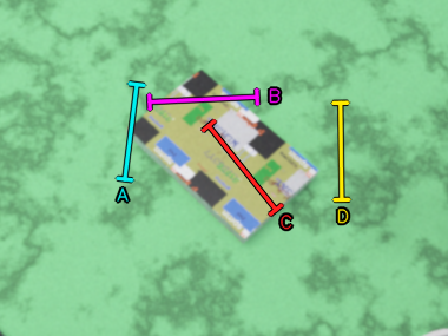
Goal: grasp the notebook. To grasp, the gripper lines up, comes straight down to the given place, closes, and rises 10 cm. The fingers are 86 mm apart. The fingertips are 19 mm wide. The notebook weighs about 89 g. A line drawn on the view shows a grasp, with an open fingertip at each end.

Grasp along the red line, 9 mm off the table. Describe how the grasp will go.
A finger hits the notebook on the way in.
